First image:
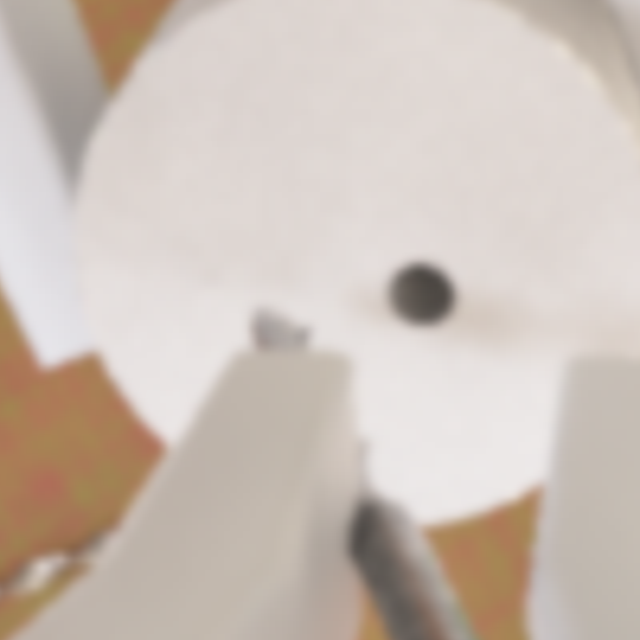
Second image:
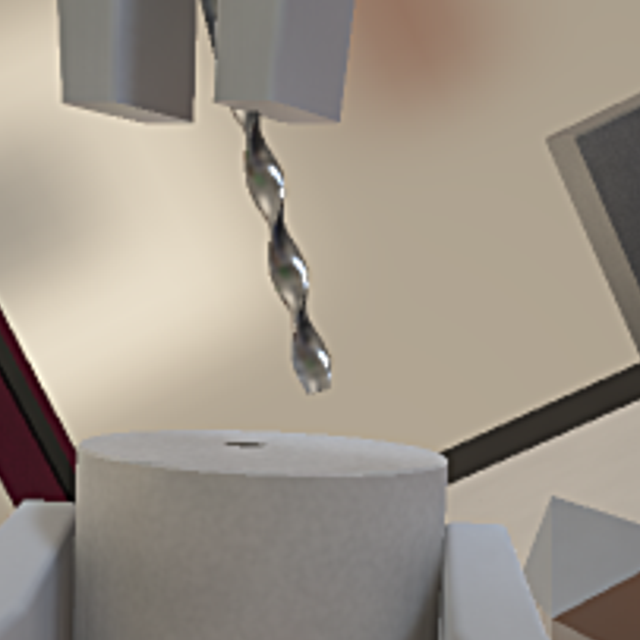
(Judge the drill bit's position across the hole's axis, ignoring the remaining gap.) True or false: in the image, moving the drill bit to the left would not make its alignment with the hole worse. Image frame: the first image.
False

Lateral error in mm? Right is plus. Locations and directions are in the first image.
-7.3 mm

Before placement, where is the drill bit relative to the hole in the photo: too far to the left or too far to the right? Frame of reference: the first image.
It's too far to the left.

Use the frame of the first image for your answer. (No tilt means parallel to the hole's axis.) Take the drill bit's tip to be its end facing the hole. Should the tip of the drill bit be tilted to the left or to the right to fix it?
The tip should be tilted to the right.

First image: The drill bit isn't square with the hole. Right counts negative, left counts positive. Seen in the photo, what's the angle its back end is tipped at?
-16°

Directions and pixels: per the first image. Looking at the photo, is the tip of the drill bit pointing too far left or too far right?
It's pointing too far left.

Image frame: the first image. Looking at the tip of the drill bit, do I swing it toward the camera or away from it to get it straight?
Toward
